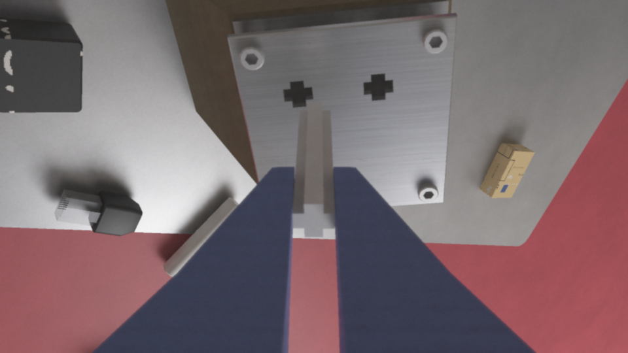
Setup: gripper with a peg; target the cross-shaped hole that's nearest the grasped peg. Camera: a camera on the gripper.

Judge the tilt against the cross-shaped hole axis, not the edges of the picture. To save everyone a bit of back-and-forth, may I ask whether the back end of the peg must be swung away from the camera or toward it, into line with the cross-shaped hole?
Away

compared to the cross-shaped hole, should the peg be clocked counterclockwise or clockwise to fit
counterclockwise

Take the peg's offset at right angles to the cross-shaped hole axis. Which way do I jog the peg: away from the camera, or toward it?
away

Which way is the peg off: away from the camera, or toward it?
toward

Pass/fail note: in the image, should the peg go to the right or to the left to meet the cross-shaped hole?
To the left
